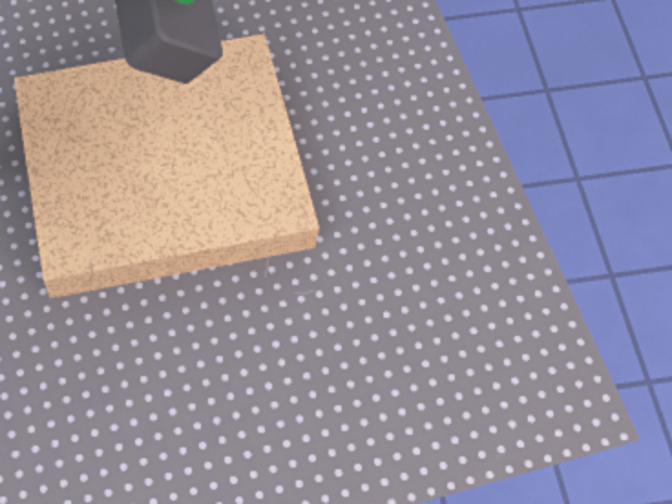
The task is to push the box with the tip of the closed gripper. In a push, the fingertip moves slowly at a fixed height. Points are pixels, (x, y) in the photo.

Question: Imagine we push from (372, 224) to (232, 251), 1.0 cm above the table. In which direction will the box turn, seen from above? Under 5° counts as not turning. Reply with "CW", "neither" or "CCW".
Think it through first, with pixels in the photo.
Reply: In the photo, it goes mostly left.
The center of mass is at (161, 161).
The push's line passes below the center of mass.
Pushing left, below the center of mass, turns it clockwise.
Answer: CW
